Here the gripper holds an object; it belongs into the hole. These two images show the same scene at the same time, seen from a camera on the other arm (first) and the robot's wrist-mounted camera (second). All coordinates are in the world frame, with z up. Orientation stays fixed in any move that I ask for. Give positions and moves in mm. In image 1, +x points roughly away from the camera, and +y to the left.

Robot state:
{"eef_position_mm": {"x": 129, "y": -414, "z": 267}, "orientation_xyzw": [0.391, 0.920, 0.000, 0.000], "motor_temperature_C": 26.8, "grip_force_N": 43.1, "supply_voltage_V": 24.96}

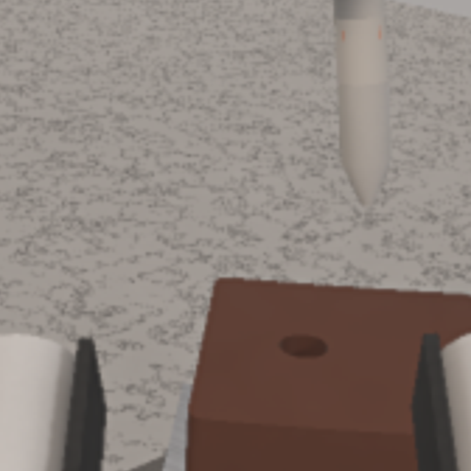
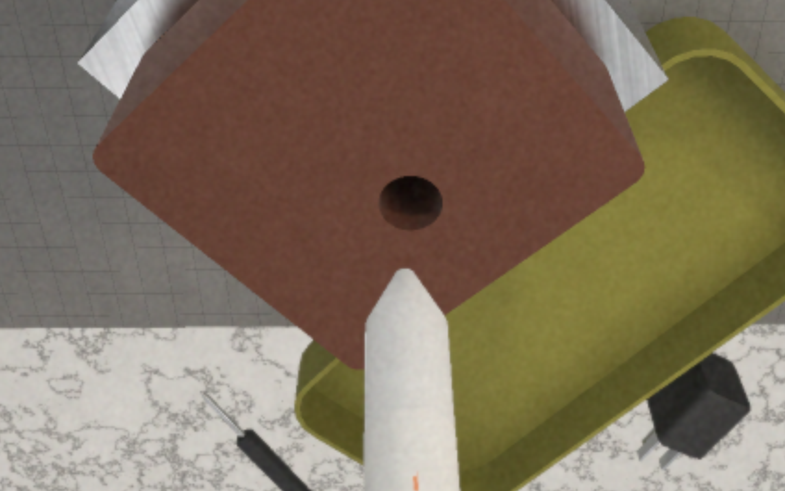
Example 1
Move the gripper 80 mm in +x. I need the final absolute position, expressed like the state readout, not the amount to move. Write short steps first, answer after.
Now at {"x": 129, "y": -414, "z": 267}
Move by {"x": 80, "y": 0, "z": 0}
x: 129 + 80 = 209
y: -414 + 0 = -414
z: 267 + 0 = 267
Answer: {"x": 209, "y": -414, "z": 267}
